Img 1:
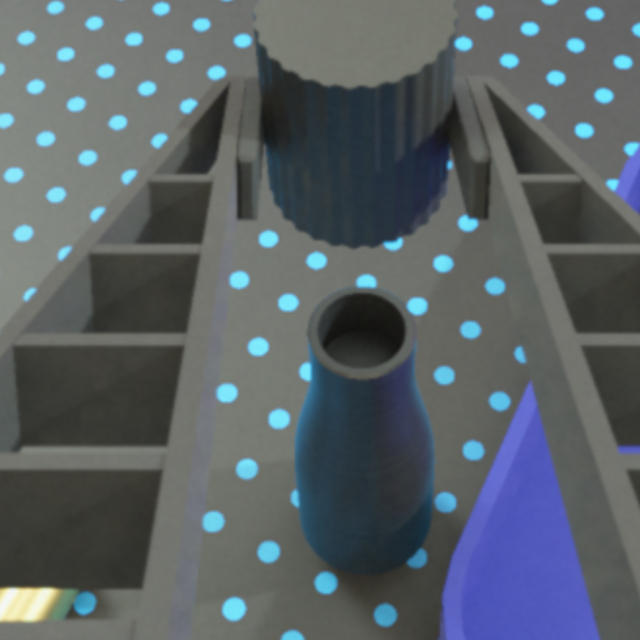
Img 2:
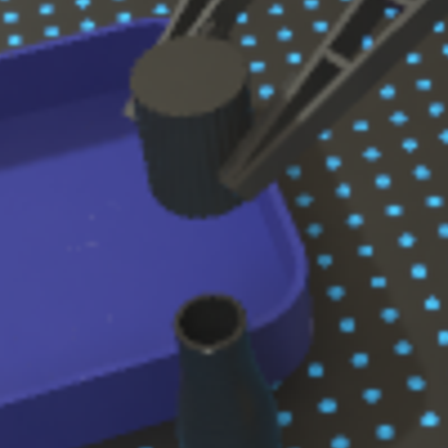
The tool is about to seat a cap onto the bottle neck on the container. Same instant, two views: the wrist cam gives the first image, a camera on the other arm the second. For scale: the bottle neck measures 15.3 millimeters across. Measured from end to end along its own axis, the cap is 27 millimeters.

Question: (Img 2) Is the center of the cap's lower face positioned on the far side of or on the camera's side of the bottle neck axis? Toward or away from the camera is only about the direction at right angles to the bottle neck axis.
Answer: Far side
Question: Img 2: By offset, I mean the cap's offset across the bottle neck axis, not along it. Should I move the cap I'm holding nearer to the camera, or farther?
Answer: I should move it nearer.
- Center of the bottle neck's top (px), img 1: (361, 329)
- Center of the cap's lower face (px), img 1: (358, 175)
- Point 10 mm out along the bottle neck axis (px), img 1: (360, 290)
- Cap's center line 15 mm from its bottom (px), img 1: (356, 90)
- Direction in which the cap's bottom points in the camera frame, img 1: [0.04, 0.67, 0.74]
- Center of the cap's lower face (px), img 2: (204, 177)
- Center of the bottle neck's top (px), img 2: (210, 320)
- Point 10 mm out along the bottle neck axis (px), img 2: (204, 290)
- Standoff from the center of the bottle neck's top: 40.3 mm
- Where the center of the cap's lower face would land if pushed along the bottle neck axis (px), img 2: (225, 308)
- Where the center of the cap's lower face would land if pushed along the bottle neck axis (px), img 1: (362, 355)
